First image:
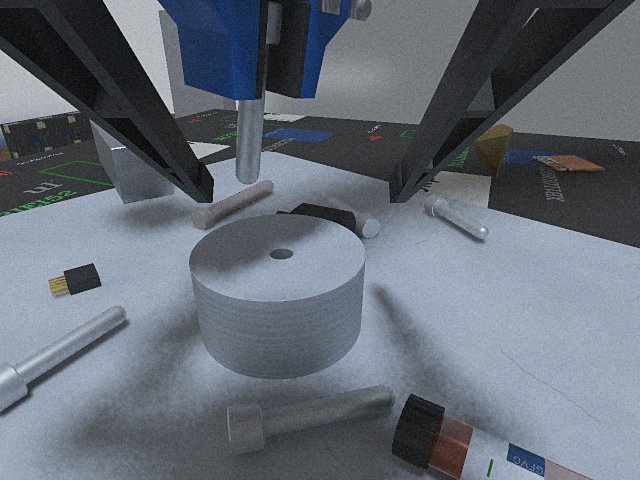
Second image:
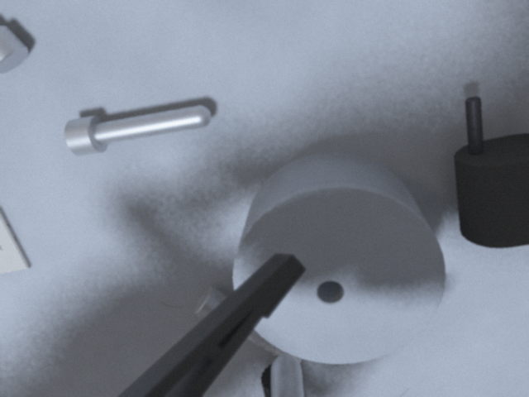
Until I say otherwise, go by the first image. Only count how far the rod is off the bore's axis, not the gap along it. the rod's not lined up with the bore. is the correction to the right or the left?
to the right
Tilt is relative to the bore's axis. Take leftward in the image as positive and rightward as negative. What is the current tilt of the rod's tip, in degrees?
8°
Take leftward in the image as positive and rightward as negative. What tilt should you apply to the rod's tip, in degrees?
-8°
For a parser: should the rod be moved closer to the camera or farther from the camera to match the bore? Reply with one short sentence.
It should be moved farther from the camera.
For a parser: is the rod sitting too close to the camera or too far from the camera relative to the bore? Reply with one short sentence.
It is too close to the camera.
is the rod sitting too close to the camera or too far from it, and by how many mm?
too close to the camera, 7.8 mm
